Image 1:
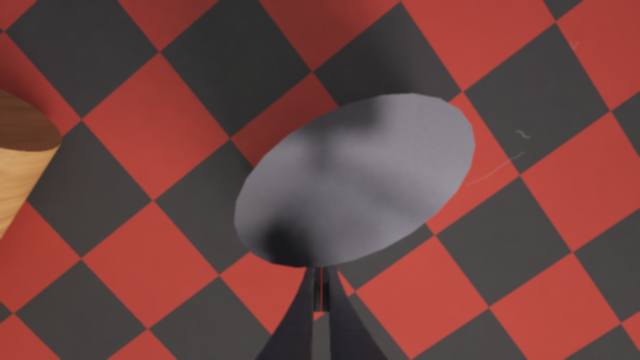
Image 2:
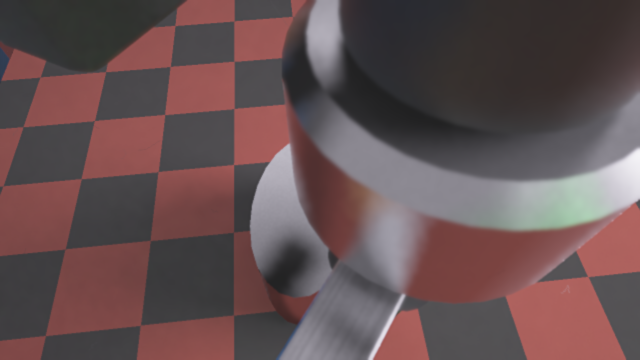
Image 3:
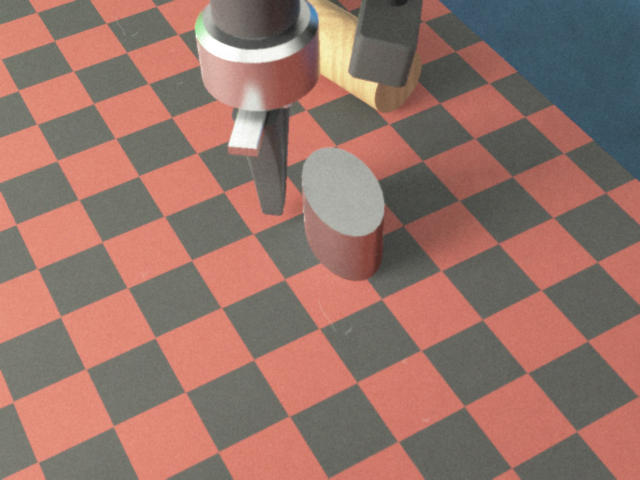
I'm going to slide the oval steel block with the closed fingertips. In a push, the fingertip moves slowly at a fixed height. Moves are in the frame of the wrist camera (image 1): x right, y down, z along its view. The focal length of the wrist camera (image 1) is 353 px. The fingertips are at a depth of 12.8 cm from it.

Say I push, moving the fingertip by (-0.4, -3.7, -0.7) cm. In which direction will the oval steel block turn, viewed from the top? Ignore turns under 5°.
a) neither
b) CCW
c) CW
c
